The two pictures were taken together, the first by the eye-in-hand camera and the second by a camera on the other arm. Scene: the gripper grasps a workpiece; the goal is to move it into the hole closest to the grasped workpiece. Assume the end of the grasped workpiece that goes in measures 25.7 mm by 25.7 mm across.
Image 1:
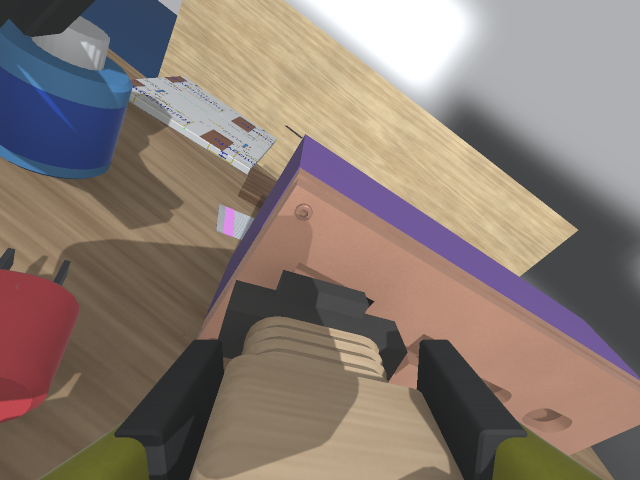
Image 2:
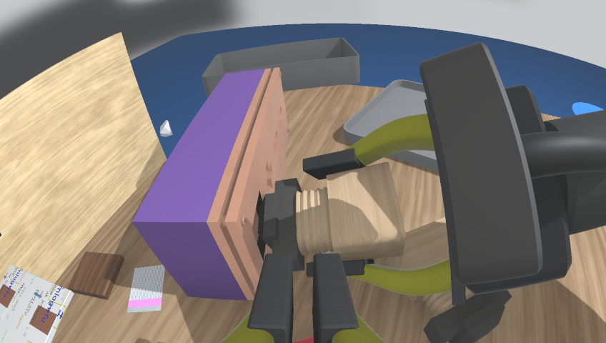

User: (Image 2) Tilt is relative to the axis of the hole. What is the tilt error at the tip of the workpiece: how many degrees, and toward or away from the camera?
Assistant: 5° away from the camera
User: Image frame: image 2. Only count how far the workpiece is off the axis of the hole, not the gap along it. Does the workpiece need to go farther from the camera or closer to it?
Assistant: Farther from the camera, by 5.1 mm.
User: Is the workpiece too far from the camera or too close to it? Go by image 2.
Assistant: Too close to the camera, by 5.1 mm.
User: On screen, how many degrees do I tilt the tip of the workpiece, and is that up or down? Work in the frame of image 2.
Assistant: 5°, up
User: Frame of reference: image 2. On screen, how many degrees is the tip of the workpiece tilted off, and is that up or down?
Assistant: 5°, down
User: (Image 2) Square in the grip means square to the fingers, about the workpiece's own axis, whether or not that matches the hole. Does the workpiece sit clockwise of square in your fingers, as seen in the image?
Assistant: Yes
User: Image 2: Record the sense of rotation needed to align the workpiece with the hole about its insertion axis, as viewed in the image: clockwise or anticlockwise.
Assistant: clockwise
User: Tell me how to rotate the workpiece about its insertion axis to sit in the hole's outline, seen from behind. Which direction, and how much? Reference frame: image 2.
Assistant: Clockwise, 13 degrees
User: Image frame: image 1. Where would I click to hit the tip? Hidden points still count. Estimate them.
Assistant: (310, 304)
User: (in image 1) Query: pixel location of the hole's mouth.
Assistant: (314, 310)
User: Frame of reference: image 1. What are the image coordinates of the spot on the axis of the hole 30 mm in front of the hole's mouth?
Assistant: (312, 392)
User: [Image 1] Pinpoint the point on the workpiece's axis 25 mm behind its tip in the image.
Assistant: (313, 364)
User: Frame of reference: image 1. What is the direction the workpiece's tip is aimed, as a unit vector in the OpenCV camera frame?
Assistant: [-0.07, -0.45, 0.89]
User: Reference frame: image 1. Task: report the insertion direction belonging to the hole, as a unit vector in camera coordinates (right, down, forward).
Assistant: [0.00, -0.55, 0.84]
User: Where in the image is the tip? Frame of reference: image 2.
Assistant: (263, 227)
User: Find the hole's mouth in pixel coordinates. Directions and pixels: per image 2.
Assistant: (261, 226)
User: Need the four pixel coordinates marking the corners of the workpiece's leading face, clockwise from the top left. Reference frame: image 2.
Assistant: (259, 209), (267, 221), (266, 244), (257, 233)
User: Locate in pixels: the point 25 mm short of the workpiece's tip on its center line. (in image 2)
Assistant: (307, 221)
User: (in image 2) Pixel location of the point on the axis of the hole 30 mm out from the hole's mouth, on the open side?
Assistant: (313, 224)
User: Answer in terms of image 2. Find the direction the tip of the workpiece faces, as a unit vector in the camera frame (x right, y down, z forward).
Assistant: [-0.97, 0.16, 0.16]
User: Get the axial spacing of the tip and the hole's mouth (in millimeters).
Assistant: 2.2 mm
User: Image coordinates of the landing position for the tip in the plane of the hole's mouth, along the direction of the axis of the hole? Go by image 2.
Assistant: (259, 227)
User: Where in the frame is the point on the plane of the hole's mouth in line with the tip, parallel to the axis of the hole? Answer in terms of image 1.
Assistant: (310, 299)
